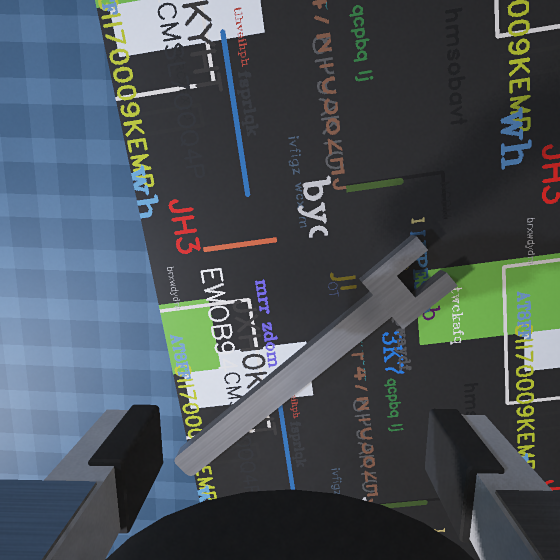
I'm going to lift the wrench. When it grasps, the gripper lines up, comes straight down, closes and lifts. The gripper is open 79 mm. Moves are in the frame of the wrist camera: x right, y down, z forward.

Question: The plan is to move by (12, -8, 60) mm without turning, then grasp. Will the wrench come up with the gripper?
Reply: No
